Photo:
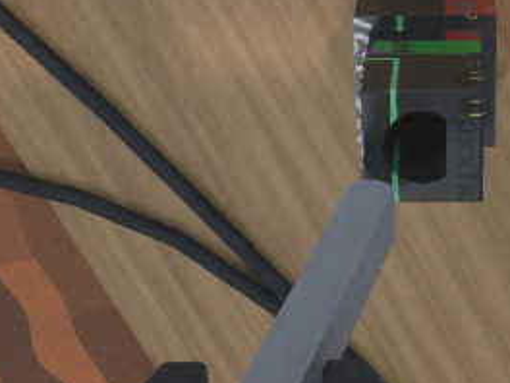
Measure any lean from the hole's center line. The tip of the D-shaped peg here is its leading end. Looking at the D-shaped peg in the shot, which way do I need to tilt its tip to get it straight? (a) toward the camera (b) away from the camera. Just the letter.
b

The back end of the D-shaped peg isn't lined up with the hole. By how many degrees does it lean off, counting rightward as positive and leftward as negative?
-11°

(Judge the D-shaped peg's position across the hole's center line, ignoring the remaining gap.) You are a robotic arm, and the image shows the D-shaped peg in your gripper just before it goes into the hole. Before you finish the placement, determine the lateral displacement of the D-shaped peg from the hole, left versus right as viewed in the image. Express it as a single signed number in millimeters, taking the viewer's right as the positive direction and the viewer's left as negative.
-4.4 mm

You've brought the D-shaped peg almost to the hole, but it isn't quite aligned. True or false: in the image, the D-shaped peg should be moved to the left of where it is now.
False

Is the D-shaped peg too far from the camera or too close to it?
Too far from the camera, by 4.4 mm.

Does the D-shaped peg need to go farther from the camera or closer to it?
Closer to the camera, by 4.4 mm.
